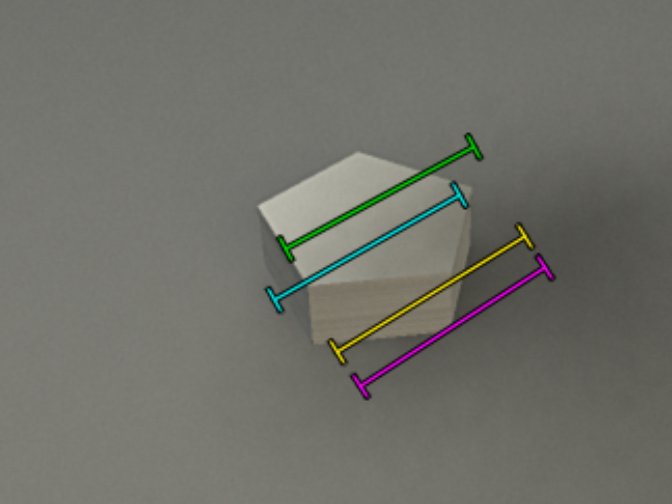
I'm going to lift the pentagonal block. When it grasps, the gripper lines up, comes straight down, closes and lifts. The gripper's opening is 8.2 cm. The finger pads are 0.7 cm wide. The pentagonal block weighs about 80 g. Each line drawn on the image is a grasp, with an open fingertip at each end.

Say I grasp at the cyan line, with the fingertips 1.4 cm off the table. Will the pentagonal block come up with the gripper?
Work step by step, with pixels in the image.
Open fingertips: (274, 299) and (459, 195)
Way in: clear.
The fingers overlap it by 1.2 cm from their tips.
Width at the pads: 6.8 cm
Once gripped, the pads press on it about 20° from head-on.
Weight: about 80 g
Center of mass: (370, 247), 0.0 cm horizontally from the middle of where it's gripped
The pads can hold that.
Answer: Yes.
